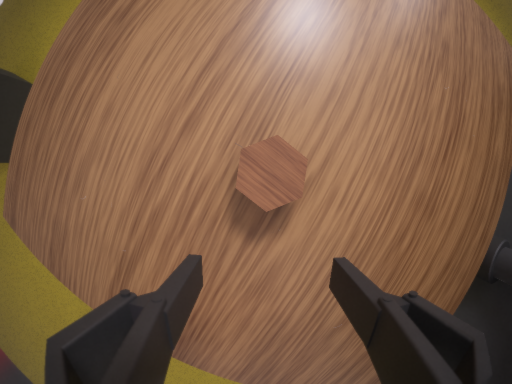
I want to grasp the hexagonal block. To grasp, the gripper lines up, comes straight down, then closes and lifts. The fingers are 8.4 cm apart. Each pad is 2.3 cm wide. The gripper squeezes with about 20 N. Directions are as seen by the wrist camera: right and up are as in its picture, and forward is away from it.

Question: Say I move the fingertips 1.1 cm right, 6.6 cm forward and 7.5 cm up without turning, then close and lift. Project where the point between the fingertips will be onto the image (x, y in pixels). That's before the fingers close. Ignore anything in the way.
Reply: (276, 167)

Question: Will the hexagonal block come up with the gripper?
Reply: Yes.
